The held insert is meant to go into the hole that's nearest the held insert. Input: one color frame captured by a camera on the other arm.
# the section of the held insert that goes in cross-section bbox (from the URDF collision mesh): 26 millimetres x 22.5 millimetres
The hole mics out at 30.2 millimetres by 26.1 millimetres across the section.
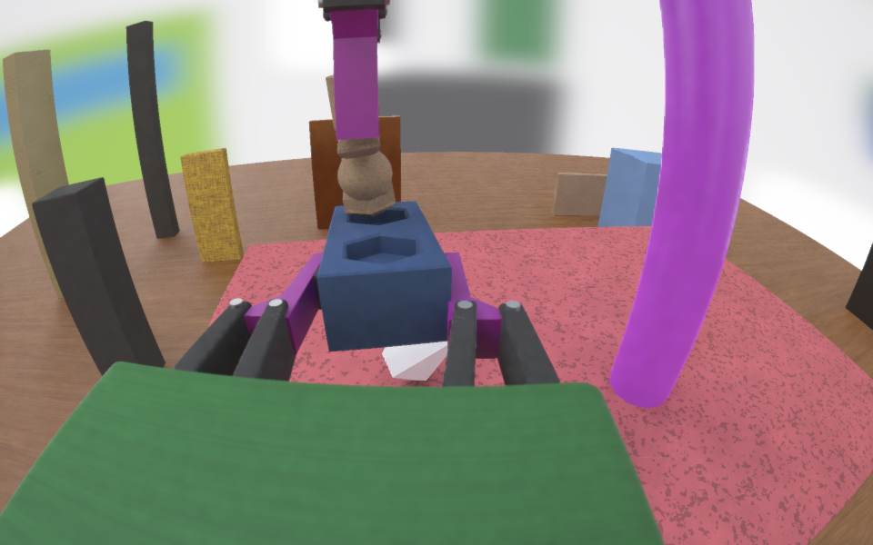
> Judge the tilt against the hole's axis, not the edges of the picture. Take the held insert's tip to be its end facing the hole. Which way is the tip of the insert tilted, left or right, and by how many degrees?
Right, 6.2 degrees
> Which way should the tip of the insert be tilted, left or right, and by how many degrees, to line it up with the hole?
Left, 6.2 degrees
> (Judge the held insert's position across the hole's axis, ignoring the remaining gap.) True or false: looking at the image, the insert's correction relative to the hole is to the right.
True
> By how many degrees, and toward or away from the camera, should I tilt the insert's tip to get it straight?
9.1 degrees, toward the camera.
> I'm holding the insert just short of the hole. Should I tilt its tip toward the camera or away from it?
Toward the camera.
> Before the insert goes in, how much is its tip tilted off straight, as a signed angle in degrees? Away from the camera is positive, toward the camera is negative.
+9.1°
